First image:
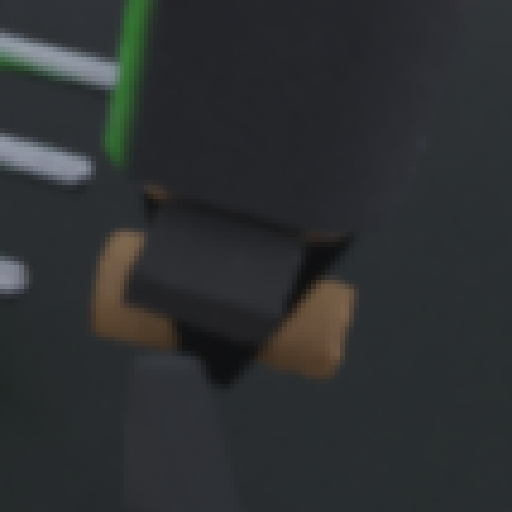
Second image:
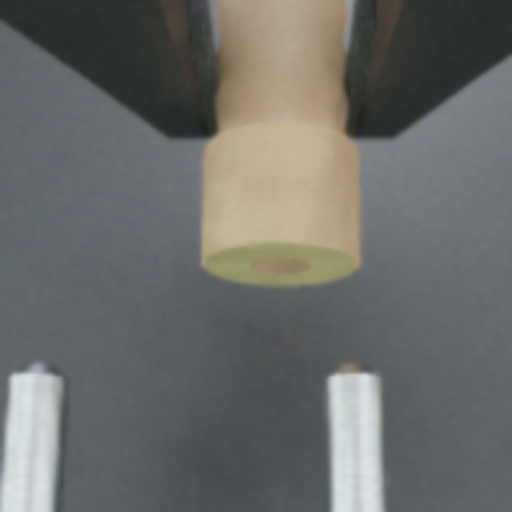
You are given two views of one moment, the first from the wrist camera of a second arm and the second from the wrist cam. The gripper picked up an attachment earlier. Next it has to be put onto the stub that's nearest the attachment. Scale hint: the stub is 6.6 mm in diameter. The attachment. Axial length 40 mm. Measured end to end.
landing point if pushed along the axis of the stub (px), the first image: (40, 262)
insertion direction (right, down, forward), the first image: [-0.93, -0.30, 0.22]
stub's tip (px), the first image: (25, 287)
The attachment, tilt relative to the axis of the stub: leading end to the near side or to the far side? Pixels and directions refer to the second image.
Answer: far side
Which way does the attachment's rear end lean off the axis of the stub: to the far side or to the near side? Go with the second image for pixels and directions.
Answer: near side
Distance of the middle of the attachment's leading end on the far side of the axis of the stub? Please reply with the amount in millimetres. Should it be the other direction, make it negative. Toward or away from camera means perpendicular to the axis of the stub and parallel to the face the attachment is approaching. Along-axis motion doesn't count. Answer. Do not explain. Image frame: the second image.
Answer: 0.3
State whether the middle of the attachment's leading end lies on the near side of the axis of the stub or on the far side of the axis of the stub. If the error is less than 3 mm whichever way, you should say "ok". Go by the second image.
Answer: ok
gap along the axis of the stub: 12.2 mm
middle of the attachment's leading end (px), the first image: (107, 282)
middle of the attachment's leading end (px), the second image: (281, 266)
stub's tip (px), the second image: (353, 367)
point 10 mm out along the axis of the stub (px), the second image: (351, 282)
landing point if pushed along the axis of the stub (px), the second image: (280, 368)
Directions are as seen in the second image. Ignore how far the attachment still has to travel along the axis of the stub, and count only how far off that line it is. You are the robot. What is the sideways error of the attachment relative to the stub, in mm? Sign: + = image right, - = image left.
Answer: -8.1 mm
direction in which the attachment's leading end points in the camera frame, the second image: [0.00, 0.99, -0.16]
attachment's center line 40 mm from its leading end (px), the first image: (341, 334)
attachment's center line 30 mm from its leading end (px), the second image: (281, 27)
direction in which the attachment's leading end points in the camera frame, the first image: [-0.93, -0.24, 0.29]
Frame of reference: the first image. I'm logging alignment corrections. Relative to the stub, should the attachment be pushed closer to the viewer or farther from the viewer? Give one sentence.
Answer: It should be pushed closer to the viewer.
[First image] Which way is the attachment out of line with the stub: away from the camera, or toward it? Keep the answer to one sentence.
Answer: It is out of line away from the camera.
